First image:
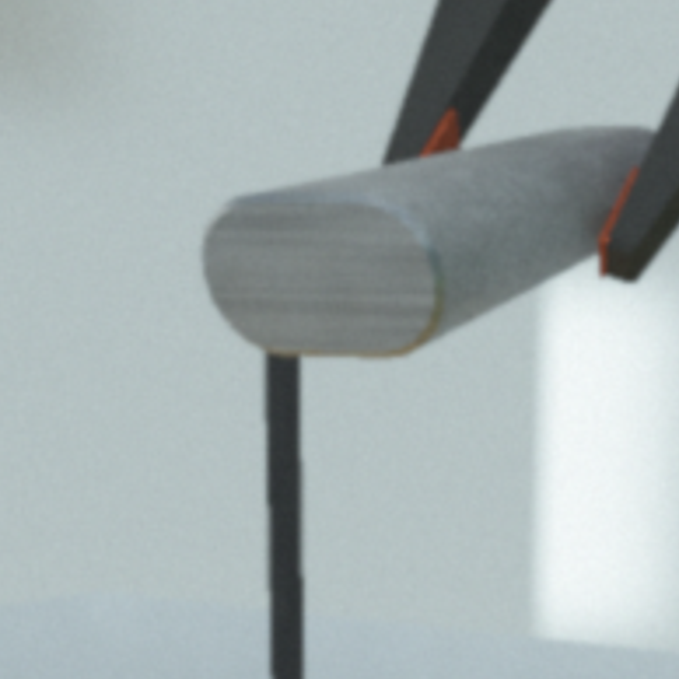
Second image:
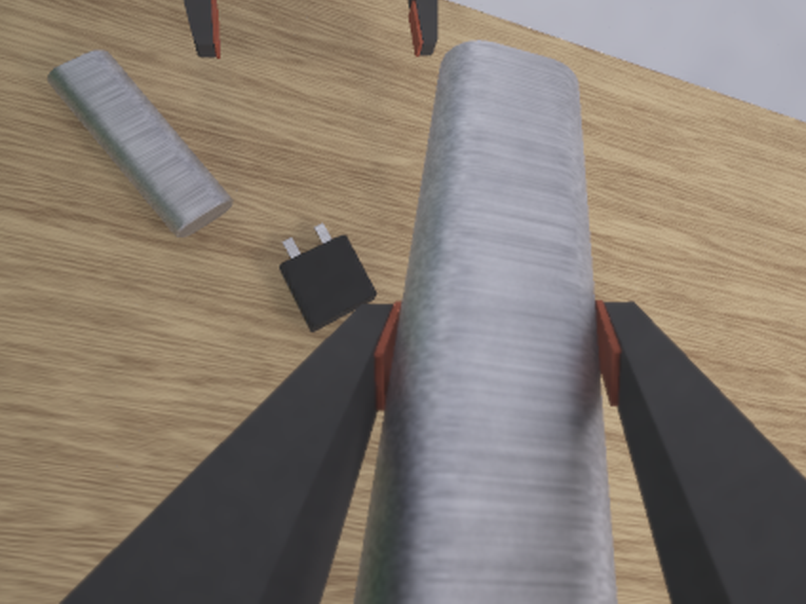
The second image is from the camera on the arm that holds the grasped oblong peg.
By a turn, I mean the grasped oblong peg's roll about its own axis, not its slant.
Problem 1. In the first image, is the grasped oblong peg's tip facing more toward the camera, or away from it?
toward

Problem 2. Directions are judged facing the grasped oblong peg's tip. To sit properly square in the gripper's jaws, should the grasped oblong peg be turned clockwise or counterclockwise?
clockwise

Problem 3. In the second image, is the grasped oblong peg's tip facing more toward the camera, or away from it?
away

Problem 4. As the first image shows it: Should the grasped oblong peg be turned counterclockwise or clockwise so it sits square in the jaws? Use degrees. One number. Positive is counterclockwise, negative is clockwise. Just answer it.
-16.5
